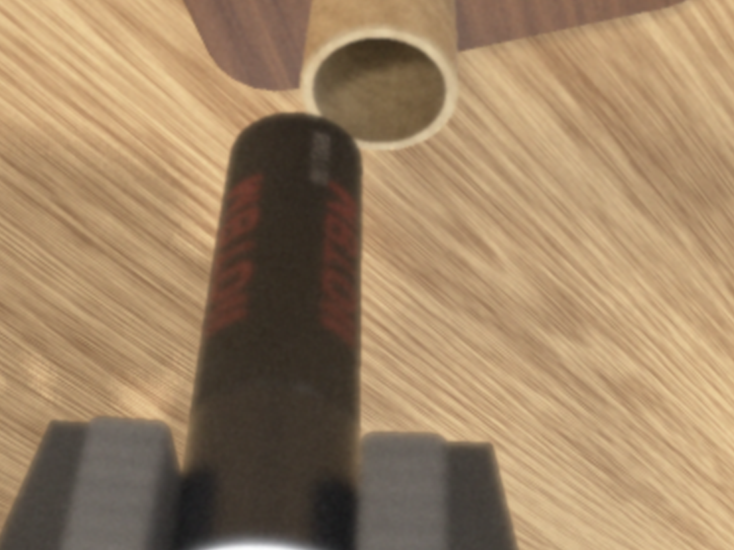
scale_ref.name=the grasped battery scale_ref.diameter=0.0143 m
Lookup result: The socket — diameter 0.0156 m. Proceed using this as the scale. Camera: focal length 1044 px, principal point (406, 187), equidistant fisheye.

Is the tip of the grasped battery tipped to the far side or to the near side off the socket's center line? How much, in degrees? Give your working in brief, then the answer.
If it were straight, the grasped battery would be seen about 42° from end-on
It's seen about 40° from end-on
Its rear end leans 42 - 40 = 2° to the near side, so its tip points to the far side
Answer: 2 degrees to the far side
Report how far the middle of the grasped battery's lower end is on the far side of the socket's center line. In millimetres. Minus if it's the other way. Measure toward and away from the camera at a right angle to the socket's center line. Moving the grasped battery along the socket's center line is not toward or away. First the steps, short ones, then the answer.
Tip at (296, 163), socket at (379, 92)
Gap along the axis ≈ 12.3 mm
Pushed straight in, it lands at (305, 93)
Its miss has a component of 7.6 px to the far side
Scale that way ≈ 6.82 px/mm
Offset = 7.6 / 6.82 = 1.1 mm
Answer: 1.1
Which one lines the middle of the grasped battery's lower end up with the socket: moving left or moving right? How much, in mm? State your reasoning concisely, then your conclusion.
Tip at (296, 163), socket at (379, 92)
Gap along the axis ≈ 12.3 mm
Pushed straight in, it lands at (305, 93)
Its miss has a component of 73.3 px left
Scale that way ≈ 8.65 px/mm
Offset = 73.3 / 8.65 = 8.5 mm
Answer: 8.5 mm right
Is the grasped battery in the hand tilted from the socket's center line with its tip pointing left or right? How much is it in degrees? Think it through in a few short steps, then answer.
Tip at (296, 163)
30 mm back along its center line: (277, 384)
If it were straight, that would be at (267, 391)
The difference has a component of 10.2 px right
At about 11.5 px/mm, that's 10.2 / 11.5 = 0.9 mm
Its rear end leans asin(0.9 / 30) = 2° that way, so its tip points left
Answer: 2 degrees left
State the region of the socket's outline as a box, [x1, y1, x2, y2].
[312, 37, 445, 142]
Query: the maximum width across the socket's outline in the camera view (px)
134
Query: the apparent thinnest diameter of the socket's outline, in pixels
106
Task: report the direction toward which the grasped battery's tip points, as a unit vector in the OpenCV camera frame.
[-0.02, -0.65, 0.76]
